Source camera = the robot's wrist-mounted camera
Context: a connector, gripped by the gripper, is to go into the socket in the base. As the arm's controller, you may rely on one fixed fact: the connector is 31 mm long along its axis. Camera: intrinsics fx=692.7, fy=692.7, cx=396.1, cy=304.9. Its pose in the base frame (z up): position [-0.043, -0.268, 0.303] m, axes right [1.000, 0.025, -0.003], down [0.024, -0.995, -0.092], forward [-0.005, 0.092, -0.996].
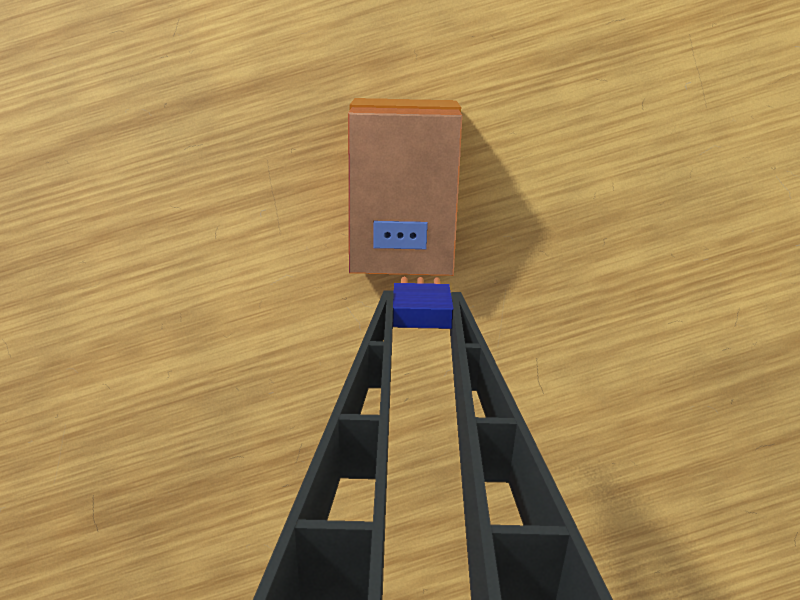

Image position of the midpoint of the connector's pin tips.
(420, 280)
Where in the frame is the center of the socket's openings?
(400, 235)
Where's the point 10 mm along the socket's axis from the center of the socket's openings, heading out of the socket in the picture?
(400, 242)
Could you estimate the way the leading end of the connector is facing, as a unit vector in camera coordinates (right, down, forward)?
[0.01, -0.37, 0.93]
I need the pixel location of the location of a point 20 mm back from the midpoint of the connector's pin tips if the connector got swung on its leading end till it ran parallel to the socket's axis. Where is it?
(421, 303)
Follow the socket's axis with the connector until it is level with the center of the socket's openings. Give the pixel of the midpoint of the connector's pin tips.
(417, 226)
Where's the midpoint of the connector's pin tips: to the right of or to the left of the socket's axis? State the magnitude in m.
Right, 0.0069 m
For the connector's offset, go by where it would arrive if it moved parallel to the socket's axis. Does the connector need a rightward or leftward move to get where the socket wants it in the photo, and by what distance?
Leftward, 6.9 mm
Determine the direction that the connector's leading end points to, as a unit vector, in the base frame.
[0.00, 0.45, -0.89]
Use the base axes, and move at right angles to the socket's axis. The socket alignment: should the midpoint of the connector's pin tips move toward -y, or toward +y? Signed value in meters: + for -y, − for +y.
0.0035
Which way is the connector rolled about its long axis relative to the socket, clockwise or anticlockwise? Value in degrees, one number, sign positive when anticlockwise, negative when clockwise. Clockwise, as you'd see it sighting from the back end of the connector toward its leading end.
0
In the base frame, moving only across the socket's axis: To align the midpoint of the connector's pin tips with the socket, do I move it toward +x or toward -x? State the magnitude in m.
-x, 0.0068 m
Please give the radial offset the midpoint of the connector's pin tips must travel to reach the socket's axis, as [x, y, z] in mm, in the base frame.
[-6.8, -3.5, -1.8]
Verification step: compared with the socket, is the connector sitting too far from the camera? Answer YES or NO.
NO
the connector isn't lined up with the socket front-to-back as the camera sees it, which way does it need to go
back, away from the camera
